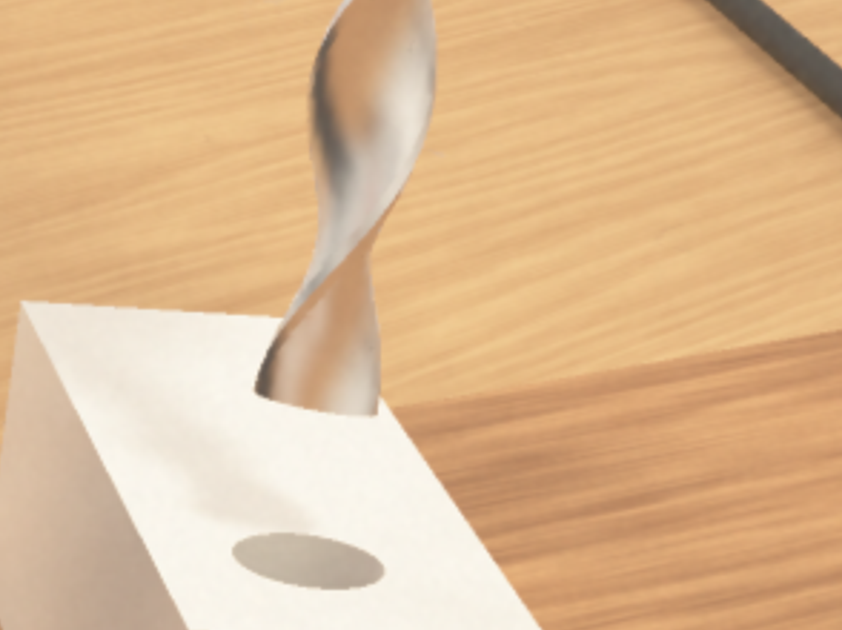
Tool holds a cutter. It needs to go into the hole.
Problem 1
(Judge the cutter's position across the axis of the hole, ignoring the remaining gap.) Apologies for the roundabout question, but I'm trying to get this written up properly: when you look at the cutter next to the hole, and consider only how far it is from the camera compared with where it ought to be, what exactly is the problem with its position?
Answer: It's too far from the camera
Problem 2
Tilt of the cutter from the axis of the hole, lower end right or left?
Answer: Left
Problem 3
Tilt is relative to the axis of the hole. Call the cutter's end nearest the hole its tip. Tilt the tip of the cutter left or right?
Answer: Right
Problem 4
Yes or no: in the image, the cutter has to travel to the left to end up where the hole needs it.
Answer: No
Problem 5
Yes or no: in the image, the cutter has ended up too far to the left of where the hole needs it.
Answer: Yes
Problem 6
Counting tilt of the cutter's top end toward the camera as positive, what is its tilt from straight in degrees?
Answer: -3°
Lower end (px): [315, 403]
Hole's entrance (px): [308, 560]
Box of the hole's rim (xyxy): [231, 532, 384, 589]
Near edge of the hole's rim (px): [304, 587]
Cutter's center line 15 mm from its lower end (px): [354, 188]
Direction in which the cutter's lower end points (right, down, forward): [-0.17, 0.97, 0.16]
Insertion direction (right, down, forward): [-0.14, 0.97, 0.21]
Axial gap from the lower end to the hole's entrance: 10.4 mm
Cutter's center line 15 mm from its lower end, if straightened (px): [346, 189]
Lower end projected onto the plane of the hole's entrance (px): [294, 548]
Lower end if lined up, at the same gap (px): [329, 414]
